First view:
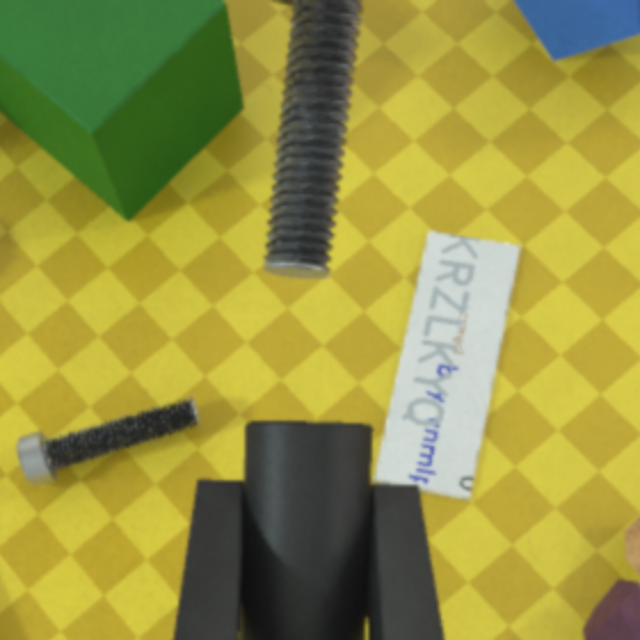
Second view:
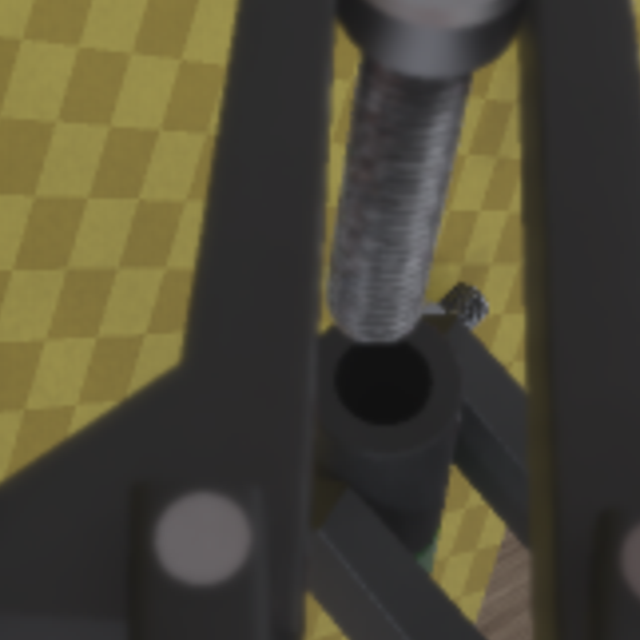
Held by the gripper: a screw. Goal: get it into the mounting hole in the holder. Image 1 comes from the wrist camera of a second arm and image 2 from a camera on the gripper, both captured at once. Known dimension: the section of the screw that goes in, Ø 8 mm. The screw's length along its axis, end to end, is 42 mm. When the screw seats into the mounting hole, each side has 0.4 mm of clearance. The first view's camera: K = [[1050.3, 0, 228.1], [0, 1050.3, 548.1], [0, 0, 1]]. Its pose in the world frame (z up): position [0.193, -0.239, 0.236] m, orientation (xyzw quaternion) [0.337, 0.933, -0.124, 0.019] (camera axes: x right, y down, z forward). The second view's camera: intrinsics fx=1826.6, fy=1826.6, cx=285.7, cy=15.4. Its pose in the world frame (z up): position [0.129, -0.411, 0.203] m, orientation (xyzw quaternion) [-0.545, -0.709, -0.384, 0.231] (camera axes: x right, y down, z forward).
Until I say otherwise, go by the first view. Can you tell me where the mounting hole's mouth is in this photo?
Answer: (308, 423)
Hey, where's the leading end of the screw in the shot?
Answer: (296, 273)
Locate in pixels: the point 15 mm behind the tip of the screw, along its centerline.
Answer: (312, 136)
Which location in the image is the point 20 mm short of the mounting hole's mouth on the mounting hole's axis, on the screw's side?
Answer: (314, 243)
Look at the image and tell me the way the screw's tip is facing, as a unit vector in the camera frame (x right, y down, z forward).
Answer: [-0.11, 0.99, 0.11]
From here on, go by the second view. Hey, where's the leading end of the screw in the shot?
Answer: (373, 302)
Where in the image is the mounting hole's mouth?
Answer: (383, 380)
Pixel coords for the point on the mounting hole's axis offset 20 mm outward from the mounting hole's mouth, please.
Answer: (394, 269)
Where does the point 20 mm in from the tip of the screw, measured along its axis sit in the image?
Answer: (399, 155)
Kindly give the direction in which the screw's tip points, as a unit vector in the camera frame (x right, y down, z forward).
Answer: [-0.06, 0.65, 0.75]
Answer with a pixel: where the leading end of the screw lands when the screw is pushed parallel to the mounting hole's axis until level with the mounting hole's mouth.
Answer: (365, 393)
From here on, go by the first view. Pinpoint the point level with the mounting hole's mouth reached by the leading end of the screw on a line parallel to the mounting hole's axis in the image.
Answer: (291, 422)
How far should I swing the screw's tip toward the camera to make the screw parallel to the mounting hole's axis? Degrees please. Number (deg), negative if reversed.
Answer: 1
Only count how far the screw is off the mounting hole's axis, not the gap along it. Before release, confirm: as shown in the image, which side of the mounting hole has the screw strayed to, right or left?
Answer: Left
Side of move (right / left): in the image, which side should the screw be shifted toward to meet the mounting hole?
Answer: Right
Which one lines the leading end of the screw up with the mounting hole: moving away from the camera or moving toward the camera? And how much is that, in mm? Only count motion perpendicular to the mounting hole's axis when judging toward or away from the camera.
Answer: 0.6 mm toward
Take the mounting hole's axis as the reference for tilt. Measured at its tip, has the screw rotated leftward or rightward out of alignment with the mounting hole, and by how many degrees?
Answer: Leftward, 5°
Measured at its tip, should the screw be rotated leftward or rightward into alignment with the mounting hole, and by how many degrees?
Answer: Rightward, 5°
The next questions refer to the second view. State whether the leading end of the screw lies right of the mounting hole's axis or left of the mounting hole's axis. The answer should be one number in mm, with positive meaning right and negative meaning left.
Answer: -1.5
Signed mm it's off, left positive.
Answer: 1.5 mm
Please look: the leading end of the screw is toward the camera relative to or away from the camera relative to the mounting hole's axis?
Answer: toward
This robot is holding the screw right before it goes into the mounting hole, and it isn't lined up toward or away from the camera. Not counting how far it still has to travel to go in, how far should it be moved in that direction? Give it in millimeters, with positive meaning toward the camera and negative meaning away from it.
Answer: -1.5 mm
